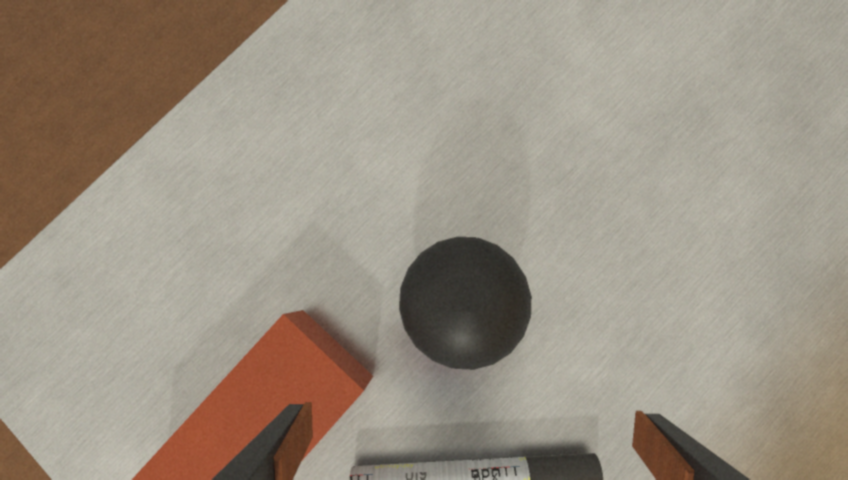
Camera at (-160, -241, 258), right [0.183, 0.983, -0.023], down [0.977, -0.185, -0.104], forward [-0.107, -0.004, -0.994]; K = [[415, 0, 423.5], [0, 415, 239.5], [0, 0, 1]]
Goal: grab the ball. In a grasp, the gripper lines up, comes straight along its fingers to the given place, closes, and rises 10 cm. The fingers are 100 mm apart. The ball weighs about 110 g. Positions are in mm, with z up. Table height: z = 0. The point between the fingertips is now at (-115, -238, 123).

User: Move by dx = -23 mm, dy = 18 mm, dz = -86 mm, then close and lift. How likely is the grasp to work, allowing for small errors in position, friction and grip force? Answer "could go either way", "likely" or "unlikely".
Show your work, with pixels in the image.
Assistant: Open fingertips: (387, 315) and (578, 319)
Their height above the table: 37 mm
Way in: clear.
The fingers overlap it by 31 mm from their tips.
Width at the pads: 68 mm
Once gripped, the pads press on it about 10° from head-on.
Weight: about 110 g
Center of mass: (464, 301)
The pads can hold that.
Answer: likely
